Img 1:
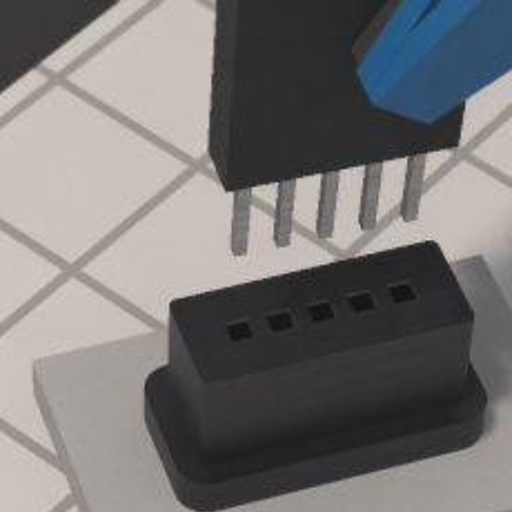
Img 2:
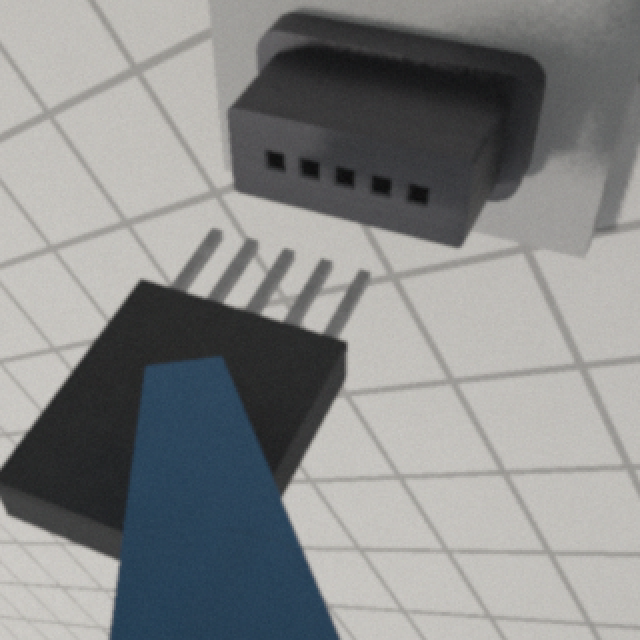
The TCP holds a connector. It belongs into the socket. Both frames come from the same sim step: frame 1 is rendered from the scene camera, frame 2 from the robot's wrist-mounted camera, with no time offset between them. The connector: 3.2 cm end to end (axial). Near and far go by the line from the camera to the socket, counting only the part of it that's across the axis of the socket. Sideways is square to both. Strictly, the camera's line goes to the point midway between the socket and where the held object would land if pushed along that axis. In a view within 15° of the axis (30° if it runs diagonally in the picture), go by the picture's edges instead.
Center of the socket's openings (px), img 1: [321, 310]
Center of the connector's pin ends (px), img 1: [324, 233]
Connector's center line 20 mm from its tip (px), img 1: [345, 46]
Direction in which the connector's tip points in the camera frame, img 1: [-0.05, 0.55, 0.83]
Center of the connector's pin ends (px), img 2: [289, 253]
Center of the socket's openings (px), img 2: [344, 177]
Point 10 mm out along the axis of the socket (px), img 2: [298, 244]
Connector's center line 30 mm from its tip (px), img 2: [117, 523]
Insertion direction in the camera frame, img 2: [0.46, -0.72, 0.52]
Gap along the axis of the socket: 10.2 mm
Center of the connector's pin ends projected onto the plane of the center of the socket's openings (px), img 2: [336, 185]
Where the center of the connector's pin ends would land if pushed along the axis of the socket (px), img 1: [317, 321]
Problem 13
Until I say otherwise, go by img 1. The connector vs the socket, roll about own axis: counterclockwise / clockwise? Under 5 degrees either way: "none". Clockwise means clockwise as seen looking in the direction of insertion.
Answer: none
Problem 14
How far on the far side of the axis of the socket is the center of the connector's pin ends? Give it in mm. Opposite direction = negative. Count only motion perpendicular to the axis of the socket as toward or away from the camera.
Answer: -1.3
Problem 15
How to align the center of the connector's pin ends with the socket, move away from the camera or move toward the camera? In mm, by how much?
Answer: Away, 1.3 mm
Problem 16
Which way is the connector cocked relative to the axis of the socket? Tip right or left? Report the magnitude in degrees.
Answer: Left, 2 degrees
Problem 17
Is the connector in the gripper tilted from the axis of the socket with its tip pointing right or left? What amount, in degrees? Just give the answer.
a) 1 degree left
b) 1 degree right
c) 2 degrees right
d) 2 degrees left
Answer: d
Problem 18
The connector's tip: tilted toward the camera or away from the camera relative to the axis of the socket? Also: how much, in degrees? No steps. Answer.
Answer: Away, 2 degrees
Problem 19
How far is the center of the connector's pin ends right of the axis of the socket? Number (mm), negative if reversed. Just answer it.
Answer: -0.3
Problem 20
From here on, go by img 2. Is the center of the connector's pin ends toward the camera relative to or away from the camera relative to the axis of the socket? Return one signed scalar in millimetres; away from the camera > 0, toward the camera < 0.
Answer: 1.3
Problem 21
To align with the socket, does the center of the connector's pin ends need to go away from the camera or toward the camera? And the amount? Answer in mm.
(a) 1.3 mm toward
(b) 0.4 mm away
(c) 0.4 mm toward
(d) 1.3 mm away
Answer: a
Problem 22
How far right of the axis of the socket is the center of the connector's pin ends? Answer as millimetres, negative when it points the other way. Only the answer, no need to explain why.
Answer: -0.2
